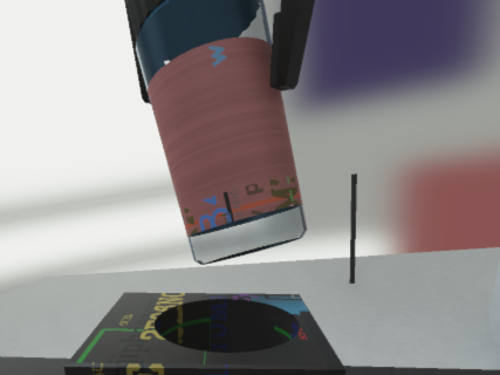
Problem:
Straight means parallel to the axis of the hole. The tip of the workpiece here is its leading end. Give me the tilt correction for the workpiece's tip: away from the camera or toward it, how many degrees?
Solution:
Away from the camera, 9°
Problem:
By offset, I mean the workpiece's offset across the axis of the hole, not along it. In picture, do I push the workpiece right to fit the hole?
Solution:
No
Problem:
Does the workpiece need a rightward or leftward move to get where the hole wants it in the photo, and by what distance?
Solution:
Leftward, 7.1 mm
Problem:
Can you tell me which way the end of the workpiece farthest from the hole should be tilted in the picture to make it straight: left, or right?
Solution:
Right
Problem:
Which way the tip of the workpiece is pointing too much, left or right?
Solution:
It points too much to the right.
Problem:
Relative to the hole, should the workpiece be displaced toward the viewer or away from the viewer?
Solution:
Toward the viewer
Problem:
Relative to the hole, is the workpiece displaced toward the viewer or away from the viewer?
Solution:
Away from the viewer
